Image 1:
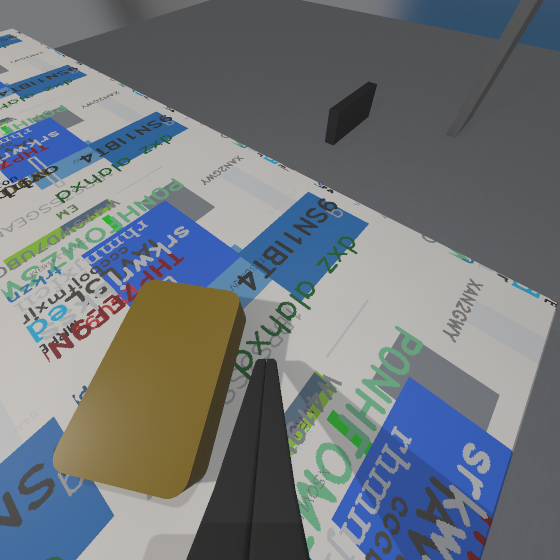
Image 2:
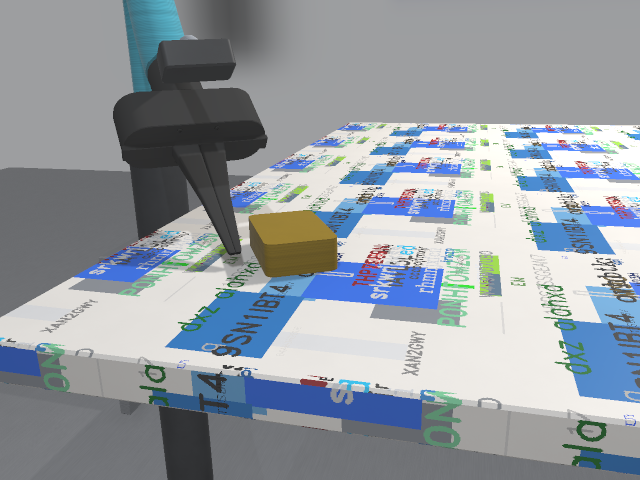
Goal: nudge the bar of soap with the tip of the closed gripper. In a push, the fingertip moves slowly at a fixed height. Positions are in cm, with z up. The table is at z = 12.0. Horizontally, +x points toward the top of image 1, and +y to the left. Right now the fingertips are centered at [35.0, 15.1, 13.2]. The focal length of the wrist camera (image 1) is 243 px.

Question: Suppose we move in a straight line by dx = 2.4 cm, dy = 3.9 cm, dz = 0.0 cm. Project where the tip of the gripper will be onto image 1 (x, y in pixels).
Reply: [201, 319]

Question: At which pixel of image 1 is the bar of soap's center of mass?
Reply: [171, 371]

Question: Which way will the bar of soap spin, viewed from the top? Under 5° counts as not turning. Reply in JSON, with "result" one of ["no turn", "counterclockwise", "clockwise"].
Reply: {"result": "counterclockwise"}
